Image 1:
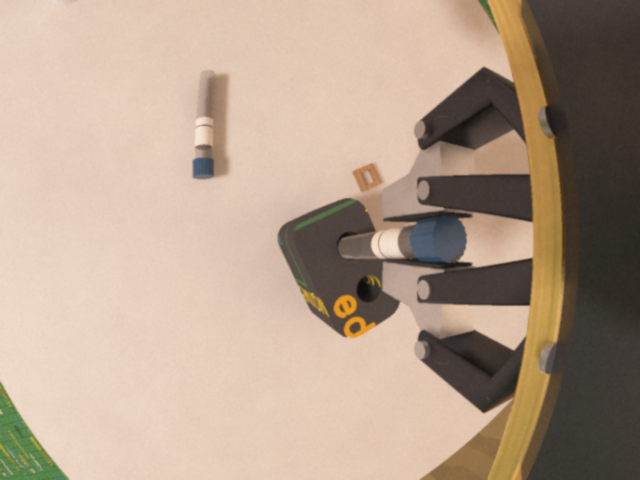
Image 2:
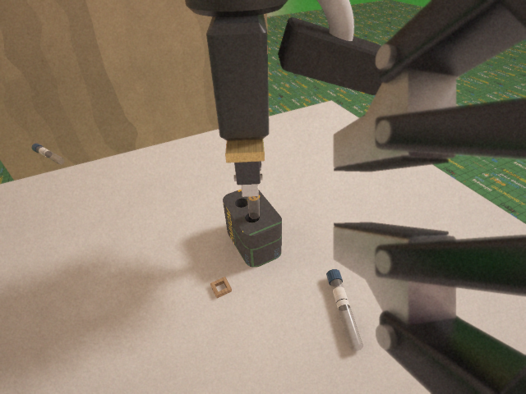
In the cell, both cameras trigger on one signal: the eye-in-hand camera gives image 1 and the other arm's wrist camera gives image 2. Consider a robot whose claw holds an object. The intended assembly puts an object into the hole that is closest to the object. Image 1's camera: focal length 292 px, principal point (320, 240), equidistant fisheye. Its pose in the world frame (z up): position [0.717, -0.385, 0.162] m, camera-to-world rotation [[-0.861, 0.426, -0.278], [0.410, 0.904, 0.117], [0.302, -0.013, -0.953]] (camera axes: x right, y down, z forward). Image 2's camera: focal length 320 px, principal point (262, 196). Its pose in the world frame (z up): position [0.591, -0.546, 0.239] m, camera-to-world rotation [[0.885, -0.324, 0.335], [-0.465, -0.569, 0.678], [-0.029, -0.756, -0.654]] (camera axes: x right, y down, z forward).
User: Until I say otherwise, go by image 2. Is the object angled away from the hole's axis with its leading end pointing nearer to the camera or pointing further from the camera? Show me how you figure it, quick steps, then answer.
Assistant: If it were straight, the object would be seen about 46° from end-on
It's seen about 43° from end-on
Its back end leans 46 - 43 = 3° nearer to the camera, so its leading end points further from the camera
So: Further
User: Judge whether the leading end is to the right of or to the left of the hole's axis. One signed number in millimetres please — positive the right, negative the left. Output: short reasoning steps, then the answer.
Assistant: Leading end at (254, 215), hole at (252, 217)
Gap along the axis ≈ 1.3 mm
Pushed straight in, it lands at (254, 216)
Its miss has a component of 2.2 px to the right
Scale that way ≈ 1.14 px/mm
Offset = 2.2 / 1.14 = 1.9 mm
So: +1.9
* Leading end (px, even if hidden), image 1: (347, 247)
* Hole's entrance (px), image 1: (350, 245)
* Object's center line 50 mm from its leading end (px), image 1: (415, 241)
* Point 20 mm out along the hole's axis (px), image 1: (371, 246)
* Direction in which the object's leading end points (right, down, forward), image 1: [-0.30, 0.06, 0.95]
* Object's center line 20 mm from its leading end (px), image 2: (253, 199)
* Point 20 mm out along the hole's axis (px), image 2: (251, 200)
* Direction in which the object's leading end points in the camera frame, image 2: [0.03, 0.73, 0.69]
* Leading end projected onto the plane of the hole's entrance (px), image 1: (346, 247)
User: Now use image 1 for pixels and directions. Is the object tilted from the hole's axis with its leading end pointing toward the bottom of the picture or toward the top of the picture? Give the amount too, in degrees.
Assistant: Down, 3°
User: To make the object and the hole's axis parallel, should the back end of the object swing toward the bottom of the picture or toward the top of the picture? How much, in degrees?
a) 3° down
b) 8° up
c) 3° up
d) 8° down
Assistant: a
